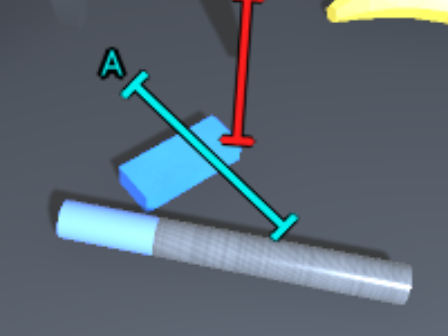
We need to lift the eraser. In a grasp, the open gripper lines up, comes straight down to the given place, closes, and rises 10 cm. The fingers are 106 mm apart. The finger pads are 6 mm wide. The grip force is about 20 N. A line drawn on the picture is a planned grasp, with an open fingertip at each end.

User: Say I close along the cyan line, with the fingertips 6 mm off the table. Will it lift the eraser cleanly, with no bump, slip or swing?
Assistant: Yes
